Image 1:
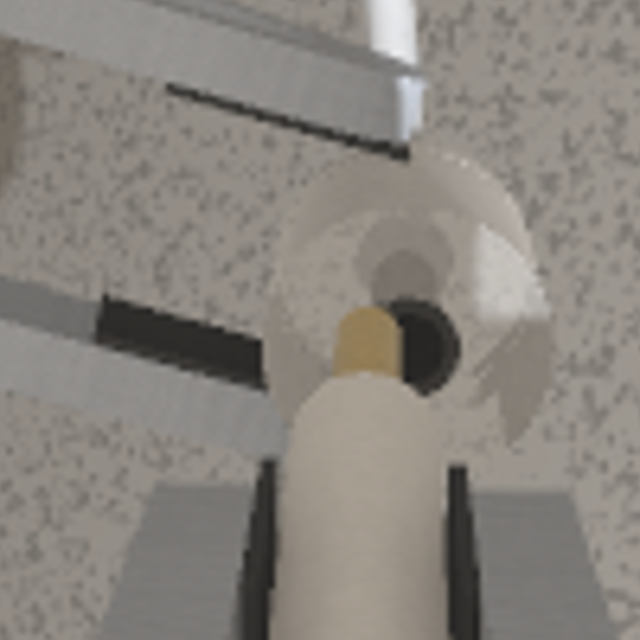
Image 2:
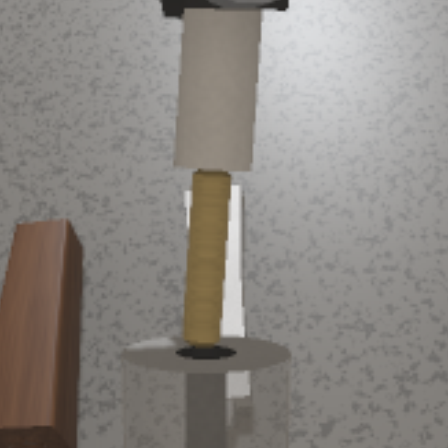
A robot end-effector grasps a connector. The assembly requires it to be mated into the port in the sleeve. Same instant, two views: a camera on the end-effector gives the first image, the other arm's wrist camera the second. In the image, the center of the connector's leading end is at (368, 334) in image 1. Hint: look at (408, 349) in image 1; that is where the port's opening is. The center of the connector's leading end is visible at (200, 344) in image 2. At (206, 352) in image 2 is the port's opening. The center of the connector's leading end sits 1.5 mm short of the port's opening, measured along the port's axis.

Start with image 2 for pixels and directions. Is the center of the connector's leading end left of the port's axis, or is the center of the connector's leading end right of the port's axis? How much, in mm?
left, 0.5 mm
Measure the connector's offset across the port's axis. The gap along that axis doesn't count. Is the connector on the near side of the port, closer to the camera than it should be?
Yes
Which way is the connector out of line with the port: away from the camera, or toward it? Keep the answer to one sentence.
It is out of line toward the camera.
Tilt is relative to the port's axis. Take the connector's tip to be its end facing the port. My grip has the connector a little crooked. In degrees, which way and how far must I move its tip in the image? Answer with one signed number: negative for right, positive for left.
-4°
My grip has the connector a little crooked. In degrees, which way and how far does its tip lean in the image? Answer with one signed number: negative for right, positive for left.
4°
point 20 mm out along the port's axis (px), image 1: (412, 446)
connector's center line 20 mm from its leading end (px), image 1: (364, 455)
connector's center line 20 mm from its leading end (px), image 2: (213, 149)
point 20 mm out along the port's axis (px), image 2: (206, 162)
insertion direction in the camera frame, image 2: [0.00, 0.98, 0.21]
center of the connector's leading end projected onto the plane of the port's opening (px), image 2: (200, 358)
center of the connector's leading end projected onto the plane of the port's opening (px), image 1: (368, 328)
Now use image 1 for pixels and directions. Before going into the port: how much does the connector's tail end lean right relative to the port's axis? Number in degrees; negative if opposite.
0
